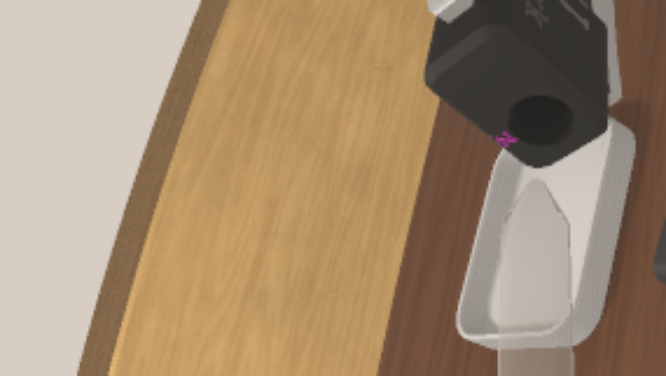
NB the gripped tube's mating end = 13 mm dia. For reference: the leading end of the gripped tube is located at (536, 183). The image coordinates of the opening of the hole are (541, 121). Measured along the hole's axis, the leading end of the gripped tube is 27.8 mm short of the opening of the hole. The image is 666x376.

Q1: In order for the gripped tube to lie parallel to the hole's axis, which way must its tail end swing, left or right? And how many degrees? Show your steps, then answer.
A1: Tip at (536, 183)
30 mm back along its center line: (535, 306)
If it were straight, that would be at (528, 304)
The difference has a component of 7.1 px right
At about 5.61 px/mm, that's 7.1 / 5.61 = 1.3 mm
Its tail end leans asin(1.3 / 30) = 2° that way, so its tip points left
=> left, 2°
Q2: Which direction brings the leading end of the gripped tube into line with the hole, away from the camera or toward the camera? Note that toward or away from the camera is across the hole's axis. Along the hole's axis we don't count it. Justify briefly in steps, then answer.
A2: Tip at (536, 183), hole at (541, 121)
Gap along the axis ≈ 27.8 mm
Pushed straight in, it lands at (542, 93)
Its miss has a component of 27.4 px toward the camera
Scale that way ≈ 3.36 px/mm
Offset = 27.4 / 3.36 = 8.2 mm
=> away
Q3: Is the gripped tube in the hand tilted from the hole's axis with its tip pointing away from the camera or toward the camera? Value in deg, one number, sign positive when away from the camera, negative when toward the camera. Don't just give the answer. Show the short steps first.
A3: Tip at (536, 183)
30 mm back along its center line: (535, 306)
If it were straight, that would be at (528, 304)
The difference has a component of 1.9 px away from the camera
At about 3.34 px/mm, that's 1.9 / 3.34 = 0.6 mm
Its tail end leans asin(0.6 / 30) = 1° that way, so its tip points toward the camera
=> -1
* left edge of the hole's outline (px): (507, 119)
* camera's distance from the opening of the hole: 21.1 cm
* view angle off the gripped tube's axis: 47°
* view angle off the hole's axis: 42°
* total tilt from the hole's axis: 3°
